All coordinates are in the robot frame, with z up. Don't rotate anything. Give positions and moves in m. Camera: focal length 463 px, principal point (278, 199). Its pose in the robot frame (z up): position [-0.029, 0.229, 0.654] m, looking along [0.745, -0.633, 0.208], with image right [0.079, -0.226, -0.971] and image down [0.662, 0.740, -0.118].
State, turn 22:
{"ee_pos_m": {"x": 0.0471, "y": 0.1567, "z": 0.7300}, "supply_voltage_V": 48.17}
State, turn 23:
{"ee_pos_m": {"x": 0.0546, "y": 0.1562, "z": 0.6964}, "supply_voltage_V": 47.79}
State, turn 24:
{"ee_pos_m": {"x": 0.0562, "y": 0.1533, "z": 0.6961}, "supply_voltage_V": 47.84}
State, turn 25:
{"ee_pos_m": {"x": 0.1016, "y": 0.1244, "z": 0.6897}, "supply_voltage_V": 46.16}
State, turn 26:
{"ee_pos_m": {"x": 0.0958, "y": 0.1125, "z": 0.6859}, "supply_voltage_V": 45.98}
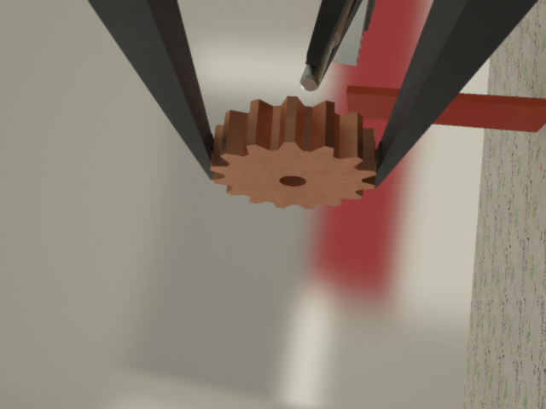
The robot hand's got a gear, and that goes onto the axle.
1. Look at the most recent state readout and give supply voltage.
45.98 V

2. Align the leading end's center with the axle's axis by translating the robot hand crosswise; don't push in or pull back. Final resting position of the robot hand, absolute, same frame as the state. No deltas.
{"x": 0.0949, "y": 0.1124, "z": 0.6881}

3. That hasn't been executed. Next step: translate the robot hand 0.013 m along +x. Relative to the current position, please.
{"x": 0.0130, "y": 0.0000, "z": 0.0000}
